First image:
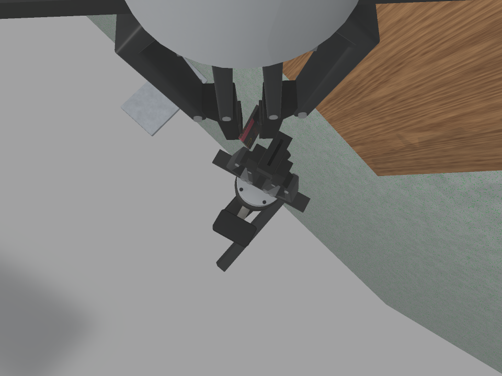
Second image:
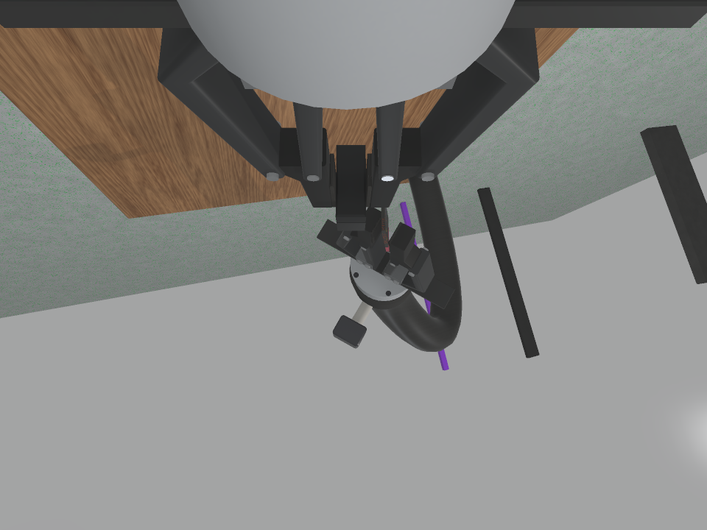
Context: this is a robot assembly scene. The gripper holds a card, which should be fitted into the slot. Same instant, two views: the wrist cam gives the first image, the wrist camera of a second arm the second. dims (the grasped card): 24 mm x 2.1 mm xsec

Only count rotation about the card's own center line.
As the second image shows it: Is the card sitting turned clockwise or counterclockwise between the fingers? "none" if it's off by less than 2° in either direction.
Counterclockwise
